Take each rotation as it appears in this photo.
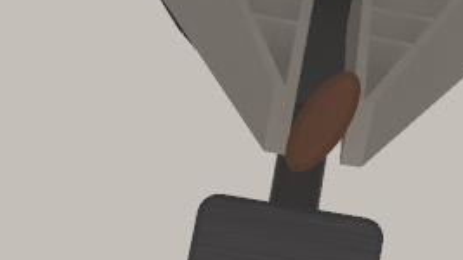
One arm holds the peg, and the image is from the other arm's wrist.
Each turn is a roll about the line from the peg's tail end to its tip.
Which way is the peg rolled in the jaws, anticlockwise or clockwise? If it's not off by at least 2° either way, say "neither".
Clockwise
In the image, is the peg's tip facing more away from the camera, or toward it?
Toward
